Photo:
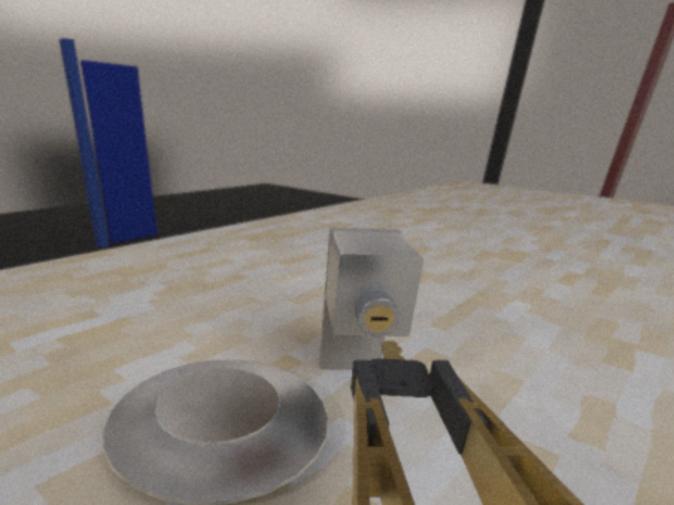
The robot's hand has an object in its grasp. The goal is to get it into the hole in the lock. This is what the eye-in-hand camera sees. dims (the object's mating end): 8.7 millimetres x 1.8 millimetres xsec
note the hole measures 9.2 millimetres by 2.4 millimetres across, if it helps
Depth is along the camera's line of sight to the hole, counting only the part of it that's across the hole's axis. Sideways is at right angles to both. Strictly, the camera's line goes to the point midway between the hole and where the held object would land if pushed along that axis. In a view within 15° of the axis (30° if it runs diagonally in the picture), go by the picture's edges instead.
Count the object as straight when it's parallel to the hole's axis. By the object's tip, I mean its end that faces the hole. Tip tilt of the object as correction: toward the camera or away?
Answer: As correction, the tip should be tilted 3.2° toward the camera.
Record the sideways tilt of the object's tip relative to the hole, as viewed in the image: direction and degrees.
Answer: Right, 4.9°
